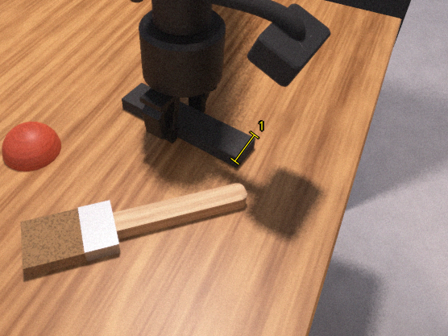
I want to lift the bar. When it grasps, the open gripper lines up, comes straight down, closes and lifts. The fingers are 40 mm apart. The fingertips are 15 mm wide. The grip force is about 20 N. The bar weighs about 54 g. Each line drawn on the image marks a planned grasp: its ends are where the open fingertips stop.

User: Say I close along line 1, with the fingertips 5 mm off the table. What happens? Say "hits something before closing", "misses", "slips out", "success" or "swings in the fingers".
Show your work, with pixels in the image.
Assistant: Open fingertips: (234, 161) and (254, 134)
Way in: a finger hits the bar at (228, 152).
Answer: hits something before closing
